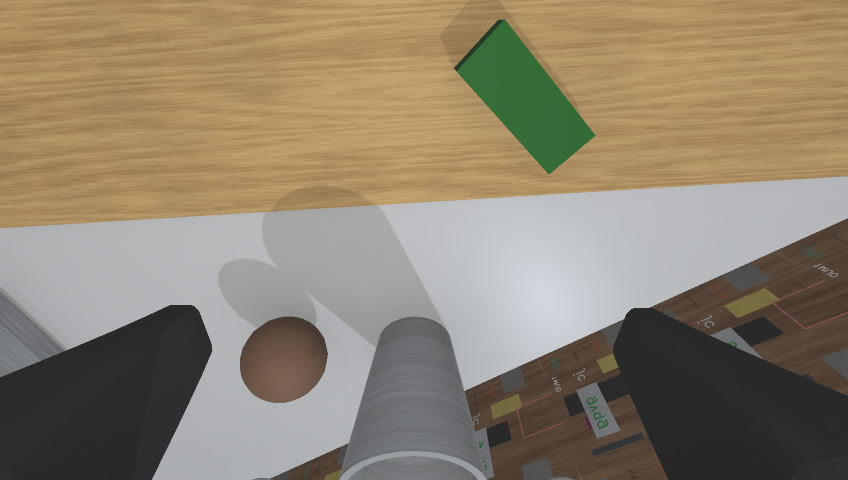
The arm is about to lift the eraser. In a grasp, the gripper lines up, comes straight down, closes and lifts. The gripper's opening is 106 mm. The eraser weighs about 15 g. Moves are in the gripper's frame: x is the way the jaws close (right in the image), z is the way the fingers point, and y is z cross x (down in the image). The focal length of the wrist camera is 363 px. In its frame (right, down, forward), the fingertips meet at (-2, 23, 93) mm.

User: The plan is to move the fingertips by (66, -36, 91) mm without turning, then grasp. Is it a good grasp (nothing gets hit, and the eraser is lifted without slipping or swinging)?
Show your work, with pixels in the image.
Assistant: Open fingertips: (449, 113) and (695, 117)
Their height above the table: 8 mm
Way in: clear.
The fingers overlap it by 6 mm from their tips.
Width at the pads: 41 mm
Once gripped, the pads press on it head-on.
Weight: about 15 g
Center of mass: (525, 102), 7 mm horizontally from the middle of where it's gripped
The pads can hold that.
Answer: Yes
